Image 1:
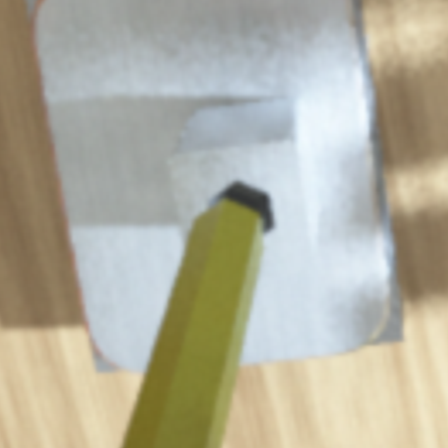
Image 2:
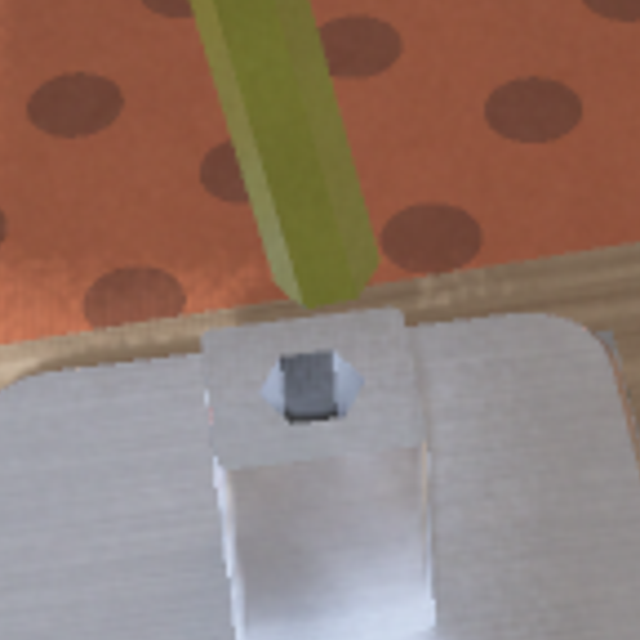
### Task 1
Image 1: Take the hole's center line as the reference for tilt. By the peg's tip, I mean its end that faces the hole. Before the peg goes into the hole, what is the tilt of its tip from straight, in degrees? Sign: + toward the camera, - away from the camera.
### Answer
+10°
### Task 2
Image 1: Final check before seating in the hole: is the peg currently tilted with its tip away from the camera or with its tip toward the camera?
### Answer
It is tilted with its tip 10° toward the camera.
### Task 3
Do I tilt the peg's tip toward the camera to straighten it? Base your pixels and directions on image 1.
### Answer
No.
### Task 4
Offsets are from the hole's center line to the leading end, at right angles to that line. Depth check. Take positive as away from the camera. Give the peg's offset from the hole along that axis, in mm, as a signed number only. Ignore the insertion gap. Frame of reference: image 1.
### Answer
-1.8
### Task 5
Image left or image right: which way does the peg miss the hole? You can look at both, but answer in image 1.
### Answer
Image left
